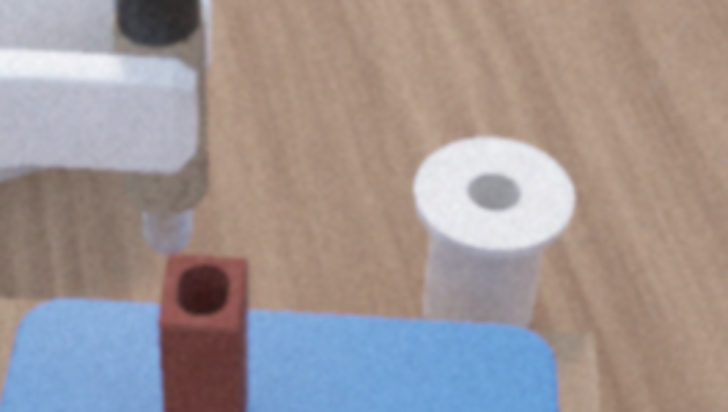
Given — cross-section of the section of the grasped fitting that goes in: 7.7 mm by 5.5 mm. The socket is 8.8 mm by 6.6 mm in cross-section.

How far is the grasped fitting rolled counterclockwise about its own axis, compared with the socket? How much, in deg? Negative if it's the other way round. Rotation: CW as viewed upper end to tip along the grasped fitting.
4
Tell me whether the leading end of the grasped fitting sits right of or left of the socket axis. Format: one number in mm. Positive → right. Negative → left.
-3.9
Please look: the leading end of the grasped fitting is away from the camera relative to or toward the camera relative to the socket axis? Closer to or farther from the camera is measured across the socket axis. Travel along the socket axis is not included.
toward
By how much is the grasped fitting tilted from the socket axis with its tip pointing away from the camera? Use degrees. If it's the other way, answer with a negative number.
-1
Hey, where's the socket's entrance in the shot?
(203,289)
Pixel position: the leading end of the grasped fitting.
(168,234)
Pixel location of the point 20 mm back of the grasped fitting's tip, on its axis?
(162,102)
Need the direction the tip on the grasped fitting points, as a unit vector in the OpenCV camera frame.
[0.01, 0.69, 0.72]
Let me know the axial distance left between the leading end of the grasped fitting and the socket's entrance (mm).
14.1 mm
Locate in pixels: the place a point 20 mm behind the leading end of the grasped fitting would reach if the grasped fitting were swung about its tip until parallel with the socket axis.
(161,105)
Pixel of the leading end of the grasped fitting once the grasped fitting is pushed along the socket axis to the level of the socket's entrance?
(172,313)
